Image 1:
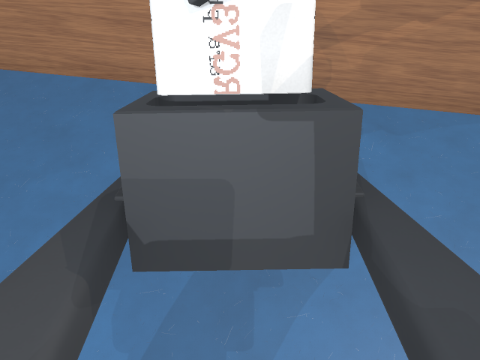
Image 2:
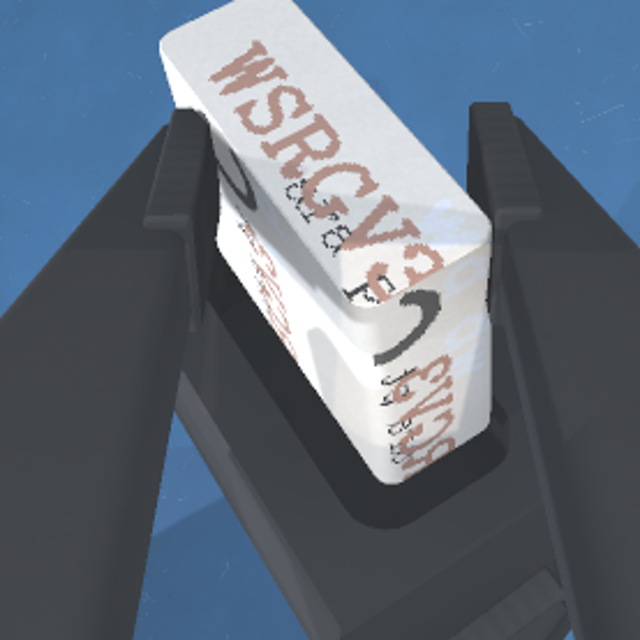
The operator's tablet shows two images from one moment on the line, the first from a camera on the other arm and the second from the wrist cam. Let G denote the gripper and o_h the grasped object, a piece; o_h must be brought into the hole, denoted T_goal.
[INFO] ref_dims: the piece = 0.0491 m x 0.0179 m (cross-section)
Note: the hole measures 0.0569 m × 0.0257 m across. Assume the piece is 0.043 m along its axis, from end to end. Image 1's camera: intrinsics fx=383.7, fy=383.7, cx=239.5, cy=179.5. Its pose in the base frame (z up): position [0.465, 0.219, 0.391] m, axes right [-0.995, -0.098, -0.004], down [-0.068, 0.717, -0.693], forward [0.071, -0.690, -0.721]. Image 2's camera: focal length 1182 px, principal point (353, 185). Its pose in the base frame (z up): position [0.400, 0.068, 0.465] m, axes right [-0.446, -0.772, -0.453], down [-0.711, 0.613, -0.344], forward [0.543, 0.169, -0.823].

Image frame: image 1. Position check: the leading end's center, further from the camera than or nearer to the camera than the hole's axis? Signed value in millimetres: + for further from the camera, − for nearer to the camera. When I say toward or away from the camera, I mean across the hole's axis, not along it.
+1.4
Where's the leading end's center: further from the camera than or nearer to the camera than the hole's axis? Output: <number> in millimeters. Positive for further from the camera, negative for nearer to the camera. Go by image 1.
+1.4
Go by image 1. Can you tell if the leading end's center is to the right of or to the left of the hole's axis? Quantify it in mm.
left, 0.4 mm
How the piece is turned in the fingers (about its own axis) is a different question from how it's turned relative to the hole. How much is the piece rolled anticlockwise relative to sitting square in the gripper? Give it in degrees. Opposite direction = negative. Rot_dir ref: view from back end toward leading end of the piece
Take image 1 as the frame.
+31
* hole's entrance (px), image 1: (236, 99)
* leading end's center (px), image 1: (234, 91)
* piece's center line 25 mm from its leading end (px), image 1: (233, 9)
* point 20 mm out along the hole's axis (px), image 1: (234, 35)
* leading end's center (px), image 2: (345, 325)
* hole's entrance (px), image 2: (340, 341)
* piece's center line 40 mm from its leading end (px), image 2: (314, 144)
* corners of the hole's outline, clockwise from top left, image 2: (175, 251), (316, 175), (532, 444), (371, 549)
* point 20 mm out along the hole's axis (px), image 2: (326, 262)
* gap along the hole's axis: 2.5 mm
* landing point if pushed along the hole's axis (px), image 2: (347, 334)
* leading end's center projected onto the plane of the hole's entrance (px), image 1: (234, 98)
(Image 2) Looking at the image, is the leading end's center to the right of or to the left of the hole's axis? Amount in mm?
right, 1.1 mm
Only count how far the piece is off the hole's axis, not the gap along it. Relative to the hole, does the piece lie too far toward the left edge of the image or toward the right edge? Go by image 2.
It lies too far toward the right edge.
